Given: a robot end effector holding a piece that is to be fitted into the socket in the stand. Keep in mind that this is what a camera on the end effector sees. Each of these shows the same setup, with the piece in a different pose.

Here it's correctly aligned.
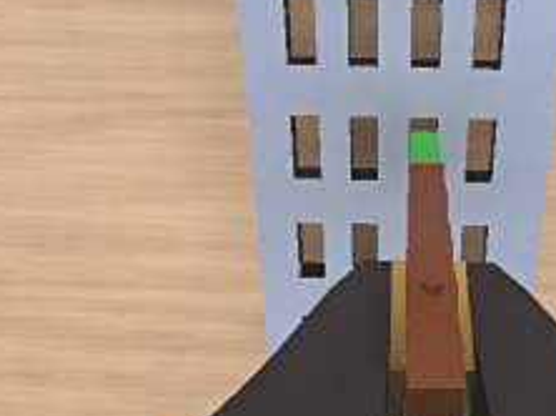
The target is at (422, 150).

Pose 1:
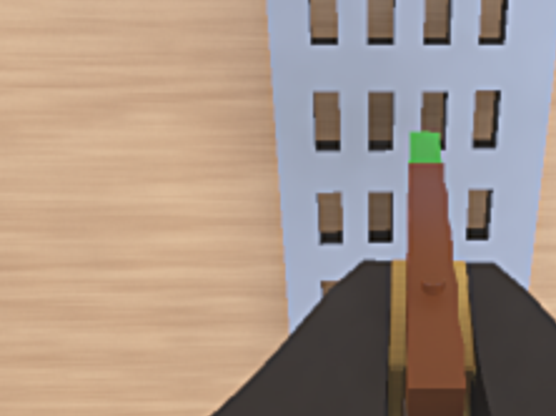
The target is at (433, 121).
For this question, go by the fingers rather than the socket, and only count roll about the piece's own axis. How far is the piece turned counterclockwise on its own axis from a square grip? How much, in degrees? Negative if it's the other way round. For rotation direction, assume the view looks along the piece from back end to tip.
0
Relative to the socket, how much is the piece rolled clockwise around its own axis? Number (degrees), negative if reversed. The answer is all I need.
0
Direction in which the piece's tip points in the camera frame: [-0.01, -0.45, 0.89]
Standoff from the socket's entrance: 25 mm

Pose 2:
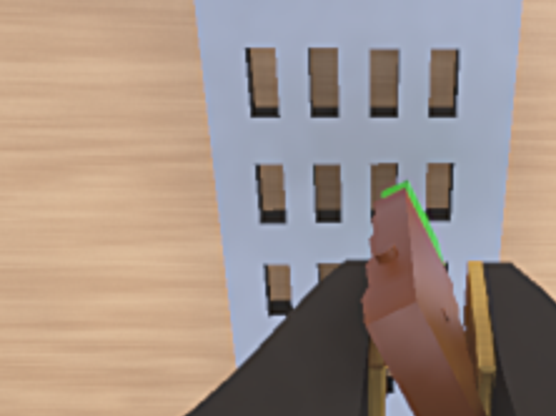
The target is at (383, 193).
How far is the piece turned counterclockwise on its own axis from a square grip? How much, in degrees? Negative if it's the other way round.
27
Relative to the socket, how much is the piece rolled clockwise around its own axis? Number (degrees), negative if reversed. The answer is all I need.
-27
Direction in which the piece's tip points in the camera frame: [-0.04, -0.21, 0.98]
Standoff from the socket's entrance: 11 mm

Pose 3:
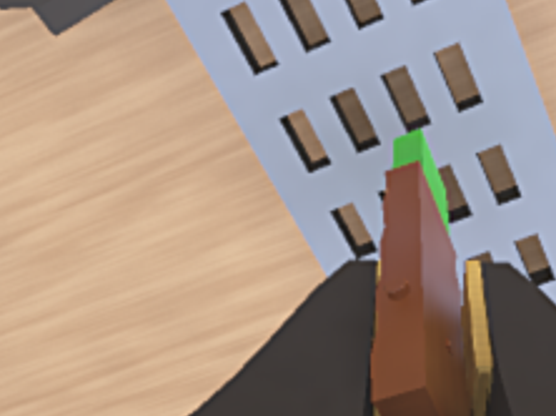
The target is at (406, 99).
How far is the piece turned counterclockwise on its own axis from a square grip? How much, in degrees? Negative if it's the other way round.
21
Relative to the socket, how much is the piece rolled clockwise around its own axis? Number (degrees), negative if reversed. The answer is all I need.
3
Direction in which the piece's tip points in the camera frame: [-0.01, -0.45, 0.89]
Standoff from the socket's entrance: 17 mm

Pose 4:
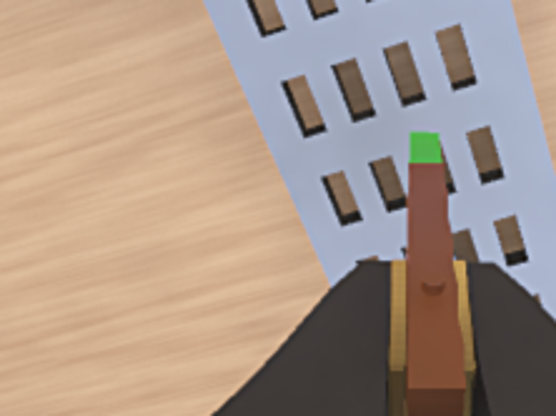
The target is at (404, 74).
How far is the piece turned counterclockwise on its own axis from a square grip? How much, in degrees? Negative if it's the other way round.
0
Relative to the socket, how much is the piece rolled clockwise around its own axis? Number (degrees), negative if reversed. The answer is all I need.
19
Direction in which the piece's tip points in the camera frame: [-0.01, -0.45, 0.89]
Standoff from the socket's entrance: 28 mm
